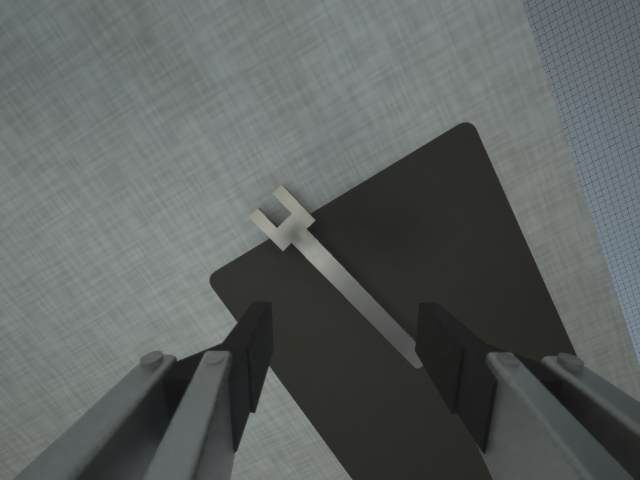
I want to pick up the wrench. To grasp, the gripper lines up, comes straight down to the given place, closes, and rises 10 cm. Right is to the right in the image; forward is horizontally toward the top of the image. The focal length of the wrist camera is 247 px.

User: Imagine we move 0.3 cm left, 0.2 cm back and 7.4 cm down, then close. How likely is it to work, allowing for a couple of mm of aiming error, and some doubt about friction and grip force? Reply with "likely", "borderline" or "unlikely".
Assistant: unlikely

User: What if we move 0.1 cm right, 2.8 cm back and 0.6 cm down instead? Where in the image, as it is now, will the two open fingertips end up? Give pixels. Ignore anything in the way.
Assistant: [280, 376] and [409, 377]

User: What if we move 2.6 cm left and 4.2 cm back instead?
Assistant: [215, 414] and [347, 415]

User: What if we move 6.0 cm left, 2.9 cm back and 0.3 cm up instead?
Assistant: [128, 394] and [267, 395]

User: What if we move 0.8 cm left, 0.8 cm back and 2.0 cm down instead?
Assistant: [264, 318] and [382, 319]
